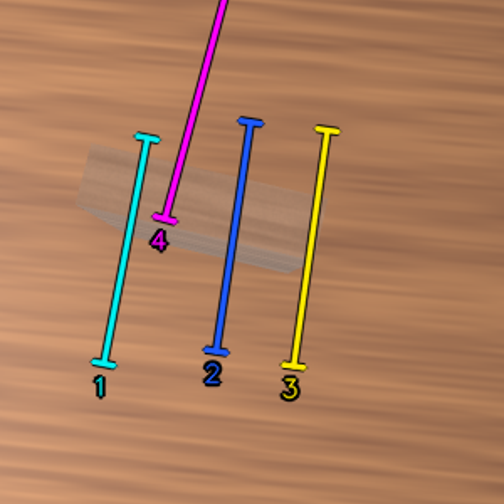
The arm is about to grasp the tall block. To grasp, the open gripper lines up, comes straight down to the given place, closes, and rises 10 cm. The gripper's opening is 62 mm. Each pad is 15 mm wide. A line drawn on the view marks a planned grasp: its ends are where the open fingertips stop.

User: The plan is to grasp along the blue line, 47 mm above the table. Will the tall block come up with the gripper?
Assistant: Yes.
